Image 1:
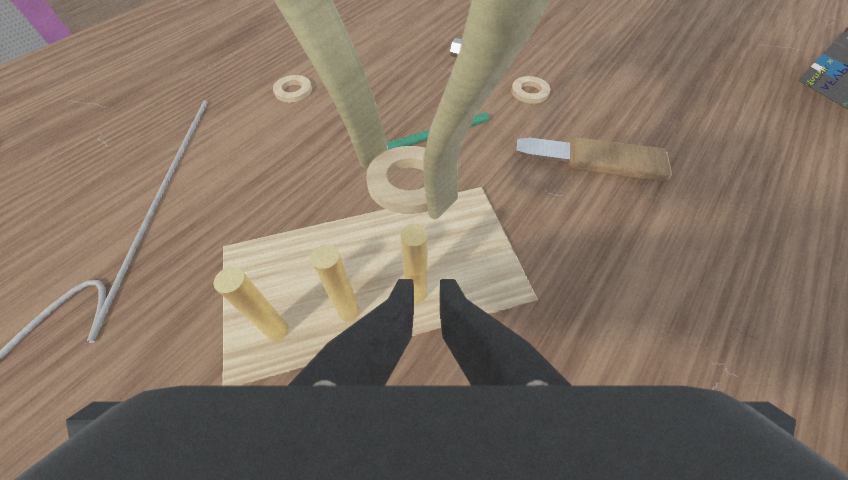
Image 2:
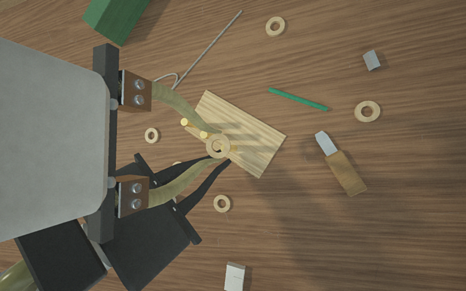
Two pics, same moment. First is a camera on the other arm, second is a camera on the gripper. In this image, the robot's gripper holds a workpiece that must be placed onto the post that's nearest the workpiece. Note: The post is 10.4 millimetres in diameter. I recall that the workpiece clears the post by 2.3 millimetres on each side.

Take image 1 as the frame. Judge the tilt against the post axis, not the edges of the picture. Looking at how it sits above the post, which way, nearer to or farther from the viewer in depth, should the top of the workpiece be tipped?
Toward the viewer
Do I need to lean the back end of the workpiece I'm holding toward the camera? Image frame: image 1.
Yes.
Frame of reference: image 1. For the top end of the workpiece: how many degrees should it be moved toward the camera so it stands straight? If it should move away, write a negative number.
+4°
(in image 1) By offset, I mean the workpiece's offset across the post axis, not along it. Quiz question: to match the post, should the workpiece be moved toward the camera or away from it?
Toward it
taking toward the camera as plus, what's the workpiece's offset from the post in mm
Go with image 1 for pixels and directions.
-2.9 mm
